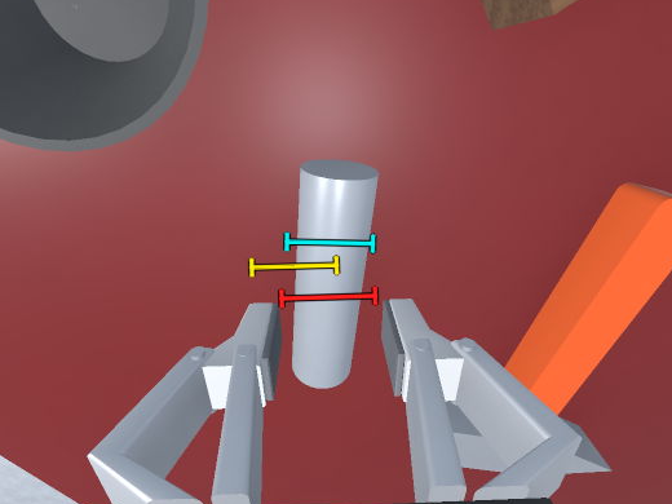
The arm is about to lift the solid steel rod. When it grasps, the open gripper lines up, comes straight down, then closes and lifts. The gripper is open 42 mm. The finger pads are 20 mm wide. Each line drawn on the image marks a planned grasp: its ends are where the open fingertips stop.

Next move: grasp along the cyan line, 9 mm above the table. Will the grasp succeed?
Yes
